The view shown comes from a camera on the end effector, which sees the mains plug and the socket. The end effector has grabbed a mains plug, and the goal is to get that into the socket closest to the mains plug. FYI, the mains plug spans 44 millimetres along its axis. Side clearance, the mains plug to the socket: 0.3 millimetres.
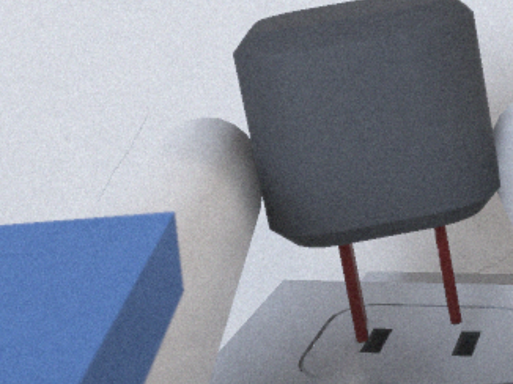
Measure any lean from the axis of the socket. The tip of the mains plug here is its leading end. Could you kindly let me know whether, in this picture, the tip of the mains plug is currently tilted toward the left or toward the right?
The tip is tilted toward the right.

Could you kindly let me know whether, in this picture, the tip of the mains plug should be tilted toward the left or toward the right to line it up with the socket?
The tip should be tilted toward the left.

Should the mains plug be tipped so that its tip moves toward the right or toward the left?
Its tip should move toward the left.

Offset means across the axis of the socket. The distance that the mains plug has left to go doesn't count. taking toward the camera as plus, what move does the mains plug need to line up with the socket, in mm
-1 mm

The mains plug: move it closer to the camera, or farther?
Farther

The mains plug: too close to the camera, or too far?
Too close

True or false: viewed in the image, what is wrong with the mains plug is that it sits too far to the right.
False

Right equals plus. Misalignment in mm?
-2 mm

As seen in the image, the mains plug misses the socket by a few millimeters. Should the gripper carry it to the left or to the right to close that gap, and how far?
To the right, 2 mm

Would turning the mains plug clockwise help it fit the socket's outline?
Yes.

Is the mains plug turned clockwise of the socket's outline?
No.

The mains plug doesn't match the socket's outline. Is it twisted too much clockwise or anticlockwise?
anticlockwise
